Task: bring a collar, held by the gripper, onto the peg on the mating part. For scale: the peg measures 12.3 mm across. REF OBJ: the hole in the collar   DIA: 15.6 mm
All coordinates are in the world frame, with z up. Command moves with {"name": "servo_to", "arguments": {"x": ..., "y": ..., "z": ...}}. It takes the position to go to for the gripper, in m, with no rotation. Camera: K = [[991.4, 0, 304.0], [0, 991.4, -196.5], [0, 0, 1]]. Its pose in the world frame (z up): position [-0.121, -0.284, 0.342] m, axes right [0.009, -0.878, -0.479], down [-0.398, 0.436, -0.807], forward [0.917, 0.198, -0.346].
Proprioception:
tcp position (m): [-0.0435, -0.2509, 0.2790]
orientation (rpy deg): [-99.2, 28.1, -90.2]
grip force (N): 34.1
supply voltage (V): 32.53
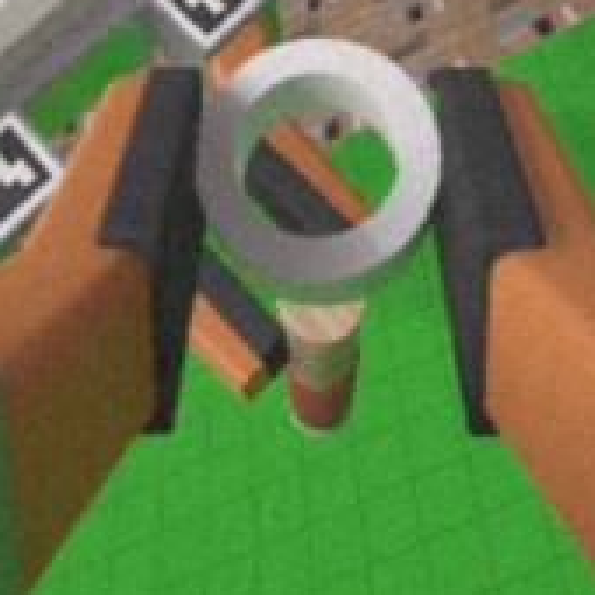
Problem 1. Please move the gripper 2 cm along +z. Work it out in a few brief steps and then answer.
Now at [-0.0435, -0.2509, 0.2790]
Move by [0.0000, 0.0000, 0.0200]
x: -0.0435 + 0.0000 = -0.0435
y: -0.2509 + 0.0000 = -0.2509
z: 0.2790 + 0.0200 = 0.2990
So: {"name": "servo_to", "arguments": {"x": -0.0435, "y": -0.2509, "z": 0.2990}}

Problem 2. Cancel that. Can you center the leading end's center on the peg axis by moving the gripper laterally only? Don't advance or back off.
{"name": "servo_to", "arguments": {"x": -0.0430, "y": -0.2510, "z": 0.2793}}
